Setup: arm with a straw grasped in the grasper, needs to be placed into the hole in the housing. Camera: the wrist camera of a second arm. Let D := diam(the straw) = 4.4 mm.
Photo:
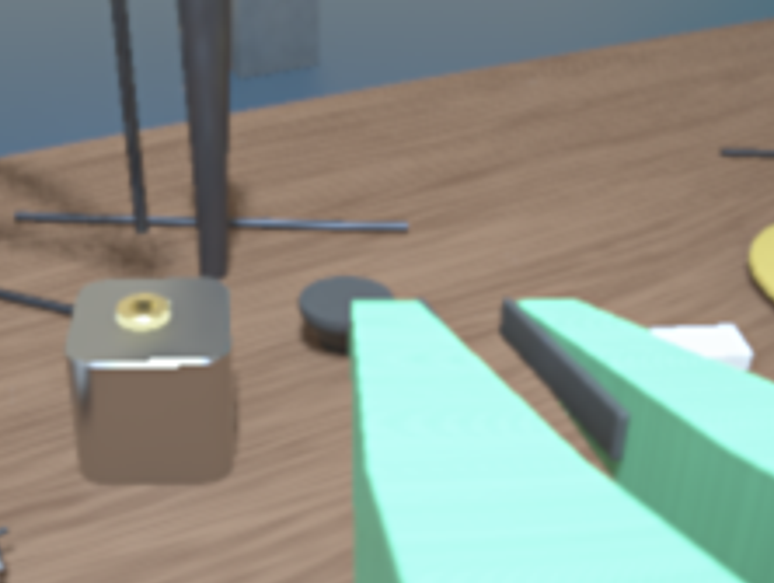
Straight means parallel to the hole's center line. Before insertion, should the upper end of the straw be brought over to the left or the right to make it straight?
right
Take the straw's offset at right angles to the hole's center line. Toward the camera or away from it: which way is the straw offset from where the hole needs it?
Away
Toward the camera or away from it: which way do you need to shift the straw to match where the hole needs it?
Toward
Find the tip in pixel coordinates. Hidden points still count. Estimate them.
[142, 230]
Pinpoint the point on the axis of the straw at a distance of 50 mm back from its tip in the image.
[124, 60]
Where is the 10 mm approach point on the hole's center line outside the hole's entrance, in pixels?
[140, 273]
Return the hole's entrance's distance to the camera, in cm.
28.5 cm
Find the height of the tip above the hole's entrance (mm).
13 mm
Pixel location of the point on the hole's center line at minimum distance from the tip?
[139, 262]
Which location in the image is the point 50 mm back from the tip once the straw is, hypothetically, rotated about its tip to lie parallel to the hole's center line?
[131, 61]
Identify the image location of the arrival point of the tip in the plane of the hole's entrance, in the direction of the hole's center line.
[145, 272]
